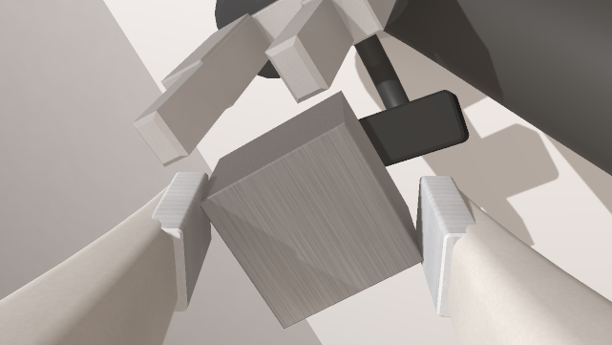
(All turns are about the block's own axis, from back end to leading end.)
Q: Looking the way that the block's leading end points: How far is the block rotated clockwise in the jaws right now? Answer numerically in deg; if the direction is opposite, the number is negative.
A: -30.9
